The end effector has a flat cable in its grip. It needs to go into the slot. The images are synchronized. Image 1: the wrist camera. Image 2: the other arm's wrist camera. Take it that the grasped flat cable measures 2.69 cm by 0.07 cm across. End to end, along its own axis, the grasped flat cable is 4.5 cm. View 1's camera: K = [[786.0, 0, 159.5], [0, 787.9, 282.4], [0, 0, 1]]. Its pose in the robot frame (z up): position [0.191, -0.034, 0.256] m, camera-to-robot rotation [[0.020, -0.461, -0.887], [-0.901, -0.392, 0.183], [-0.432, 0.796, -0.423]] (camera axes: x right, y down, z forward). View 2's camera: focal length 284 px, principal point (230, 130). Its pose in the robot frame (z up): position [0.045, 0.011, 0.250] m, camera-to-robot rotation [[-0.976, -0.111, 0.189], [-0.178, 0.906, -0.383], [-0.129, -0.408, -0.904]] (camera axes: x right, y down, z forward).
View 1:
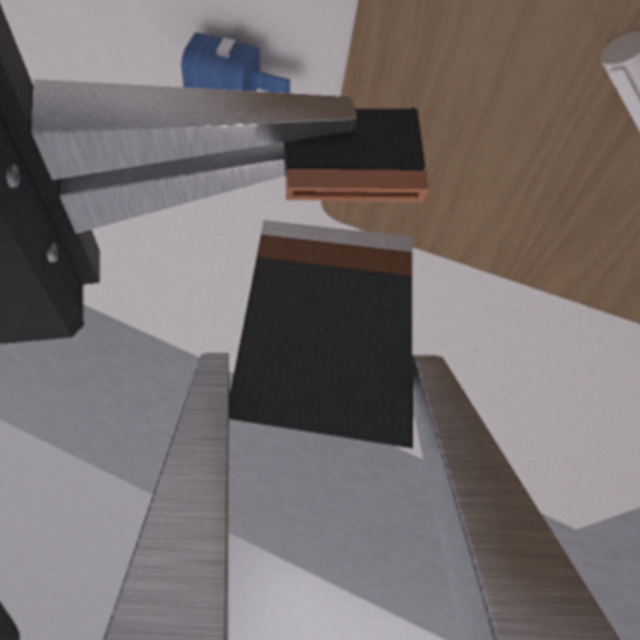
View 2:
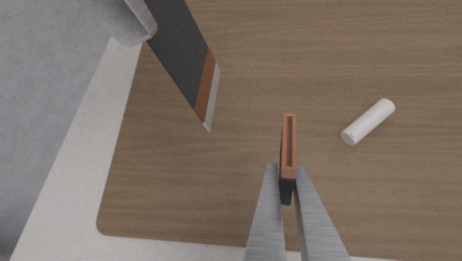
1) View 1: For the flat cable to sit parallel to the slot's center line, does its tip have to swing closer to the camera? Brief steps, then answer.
If it were straight, the flat cable would be seen about 59° from end-on
It's seen about 41° from end-on
Its tail end leans 59 - 41 = 18° closer to the camera, so its tip points farther from the camera
=> yes
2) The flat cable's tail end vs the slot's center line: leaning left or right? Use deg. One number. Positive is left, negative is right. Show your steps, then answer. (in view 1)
Tip at (336, 229)
30 mm back along its center line: (324, 354)
If it were straight, that would be at (347, 384)
The difference has a component of 19.2 px left
At about 6.34 px/mm, that's 19.2 / 6.34 = 3.0 mm
Its tail end leans asin(3.0 / 30) = 6° that way, so its tip points right
=> 6
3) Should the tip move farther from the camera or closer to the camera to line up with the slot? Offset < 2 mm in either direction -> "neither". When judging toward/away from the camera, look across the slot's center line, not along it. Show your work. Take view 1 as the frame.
View 1: tip at (336, 229), slot at (356, 194)
View 2: tip at (214, 98), slot at (289, 138)
Let g be the gap along the axis, d the offset away from view 1's camera, and s the offset to the right in view 1
s ≈ -4.4 mm
In view 1 it looks 5.9 mm out along the axis: 0.83 g + 0.55 d + 0.01 s = 5.9
In view 2 it looks -24.7 mm across the axis (right is positive): 0.96 d - 0.29 s = -24.7
Solving: g = 25.1 mm, d = -27.1 mm
=> farther
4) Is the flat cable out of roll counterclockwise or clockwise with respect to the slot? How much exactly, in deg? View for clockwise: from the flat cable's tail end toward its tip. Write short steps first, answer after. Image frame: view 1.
Across its tip, its midline runs from (265, 221) to (409, 238)
Matched to the slot, that would run from (265, 219) to (409, 240)
So it's rolled about 2° counterclockwise
=> counterclockwise, 2°
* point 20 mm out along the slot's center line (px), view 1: (362, 272)
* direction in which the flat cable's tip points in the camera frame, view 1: [0.22, -0.70, 0.68]
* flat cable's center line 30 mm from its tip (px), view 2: (165, 14)
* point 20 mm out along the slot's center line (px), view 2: (294, 96)
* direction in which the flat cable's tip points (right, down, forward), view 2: [0.35, 0.60, 0.72]
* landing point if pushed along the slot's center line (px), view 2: (220, 151)
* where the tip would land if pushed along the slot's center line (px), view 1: (328, 121)
